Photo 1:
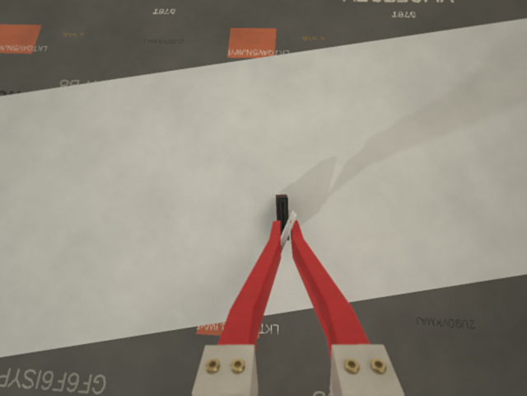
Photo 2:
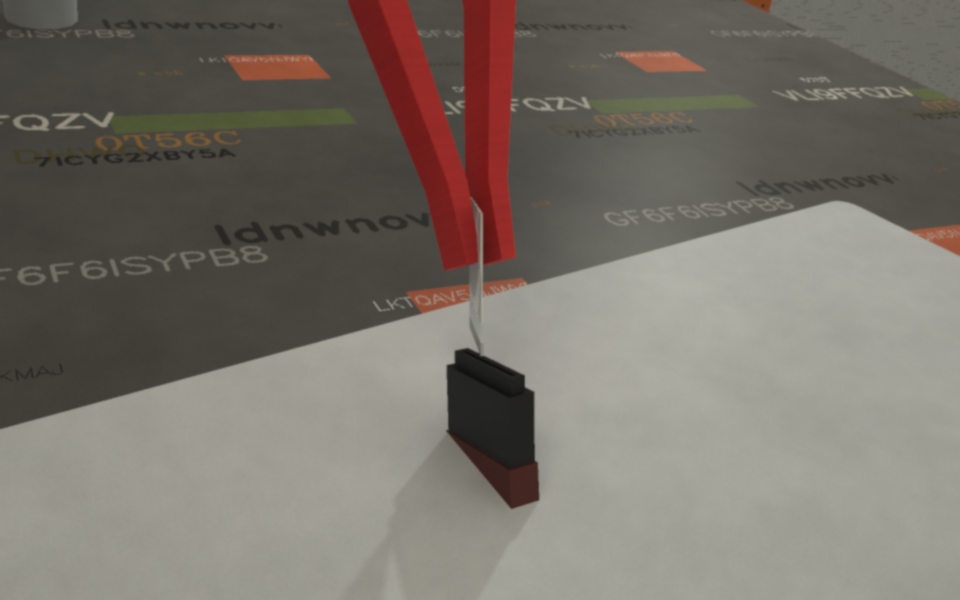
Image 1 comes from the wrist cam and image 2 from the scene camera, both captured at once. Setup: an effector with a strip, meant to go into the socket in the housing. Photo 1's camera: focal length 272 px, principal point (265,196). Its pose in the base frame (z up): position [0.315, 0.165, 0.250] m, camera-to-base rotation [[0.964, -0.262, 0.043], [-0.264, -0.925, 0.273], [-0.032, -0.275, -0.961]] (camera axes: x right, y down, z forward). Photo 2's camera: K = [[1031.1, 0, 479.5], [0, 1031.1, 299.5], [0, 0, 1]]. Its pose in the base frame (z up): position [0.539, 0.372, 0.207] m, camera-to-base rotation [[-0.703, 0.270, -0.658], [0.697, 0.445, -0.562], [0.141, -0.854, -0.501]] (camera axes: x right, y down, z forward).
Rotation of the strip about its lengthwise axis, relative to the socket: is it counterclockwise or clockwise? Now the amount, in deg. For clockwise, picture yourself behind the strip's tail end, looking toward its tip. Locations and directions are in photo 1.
clockwise, 25 degrees
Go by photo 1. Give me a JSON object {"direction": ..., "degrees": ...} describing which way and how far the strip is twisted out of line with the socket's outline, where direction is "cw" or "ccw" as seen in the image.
{"direction": "cw", "degrees": 25}
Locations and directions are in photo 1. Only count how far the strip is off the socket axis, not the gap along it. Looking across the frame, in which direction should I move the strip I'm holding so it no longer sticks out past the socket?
To the left.
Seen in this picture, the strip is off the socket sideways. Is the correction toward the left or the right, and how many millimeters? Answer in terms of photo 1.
Toward the left, 1.3 mm
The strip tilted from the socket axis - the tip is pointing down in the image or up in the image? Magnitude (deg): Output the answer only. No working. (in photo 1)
down, 1 degree
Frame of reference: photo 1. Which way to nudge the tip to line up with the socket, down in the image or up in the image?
up
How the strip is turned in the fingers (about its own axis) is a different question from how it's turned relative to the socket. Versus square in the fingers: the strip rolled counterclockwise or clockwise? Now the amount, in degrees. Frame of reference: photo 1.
clockwise, 25 degrees
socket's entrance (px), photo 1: (283,219)
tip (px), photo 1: (285,226)
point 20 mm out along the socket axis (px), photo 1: (284,222)
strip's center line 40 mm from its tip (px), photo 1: (288,234)
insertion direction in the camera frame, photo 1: [0.02, -0.03, 1.00]
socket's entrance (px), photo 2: (488,362)
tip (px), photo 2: (476,340)
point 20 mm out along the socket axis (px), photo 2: (487,299)
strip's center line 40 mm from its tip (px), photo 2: (475,213)
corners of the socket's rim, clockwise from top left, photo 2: (461,350), (466,350), (516,374), (512,375)
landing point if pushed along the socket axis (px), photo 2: (476,358)
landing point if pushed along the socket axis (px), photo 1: (285,225)
